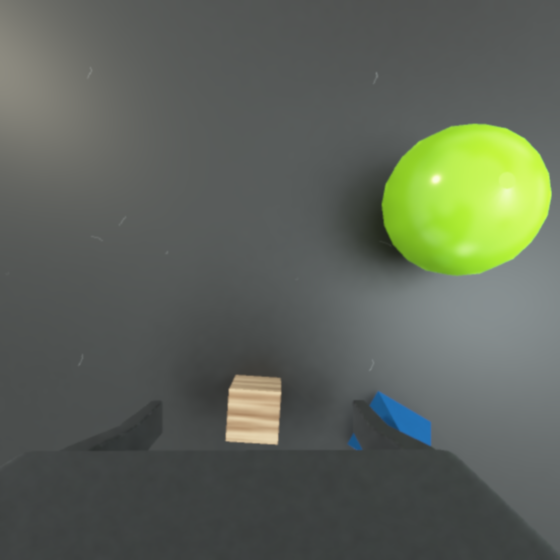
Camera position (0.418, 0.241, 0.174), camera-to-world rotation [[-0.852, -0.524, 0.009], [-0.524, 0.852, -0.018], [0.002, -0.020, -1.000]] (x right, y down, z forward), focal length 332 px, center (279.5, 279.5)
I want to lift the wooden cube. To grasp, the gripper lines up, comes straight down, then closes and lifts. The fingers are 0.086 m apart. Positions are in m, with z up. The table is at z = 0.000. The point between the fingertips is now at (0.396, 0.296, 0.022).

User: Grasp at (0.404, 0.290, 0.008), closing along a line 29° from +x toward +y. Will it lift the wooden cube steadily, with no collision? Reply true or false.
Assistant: true
